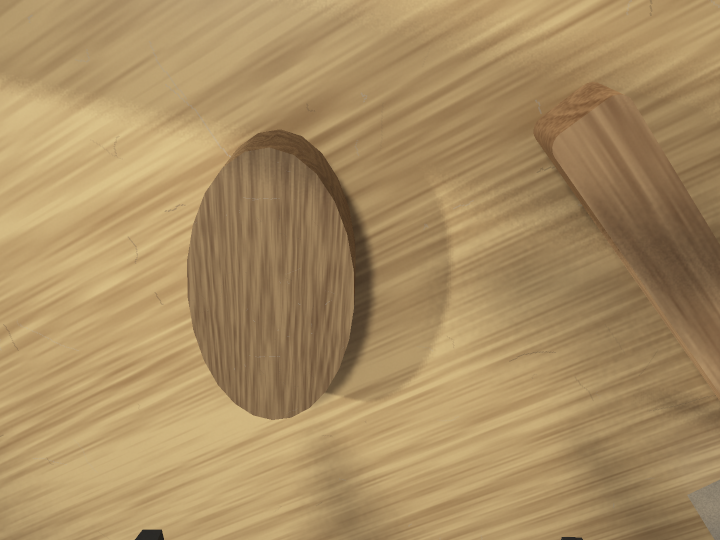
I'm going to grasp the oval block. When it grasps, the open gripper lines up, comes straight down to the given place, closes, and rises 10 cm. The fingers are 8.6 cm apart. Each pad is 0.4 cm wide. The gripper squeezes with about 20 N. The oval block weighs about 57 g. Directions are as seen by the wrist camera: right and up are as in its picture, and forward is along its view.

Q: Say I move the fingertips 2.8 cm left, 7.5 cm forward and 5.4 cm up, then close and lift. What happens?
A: It's held firmly, and lifts cleanly.
